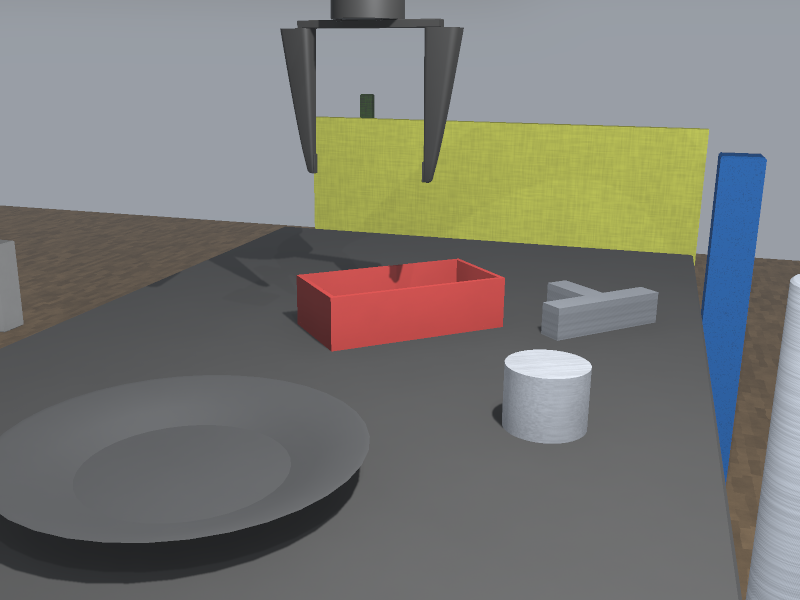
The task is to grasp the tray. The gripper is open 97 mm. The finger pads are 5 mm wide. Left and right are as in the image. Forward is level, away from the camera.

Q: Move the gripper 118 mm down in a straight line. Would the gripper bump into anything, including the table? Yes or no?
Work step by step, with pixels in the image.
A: Path of the gripper's tip: (367, 177) to (367, 321)
Height above the table: 128 mm to 10 mm
After 85 mm, a finger hits the tray at (316, 274).
Answer: Yes
